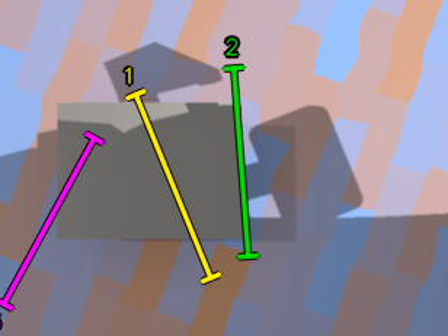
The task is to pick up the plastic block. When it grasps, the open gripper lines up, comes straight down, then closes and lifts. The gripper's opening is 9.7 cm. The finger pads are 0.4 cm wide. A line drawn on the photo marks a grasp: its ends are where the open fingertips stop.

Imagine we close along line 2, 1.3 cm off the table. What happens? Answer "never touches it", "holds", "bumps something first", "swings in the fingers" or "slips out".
slips out
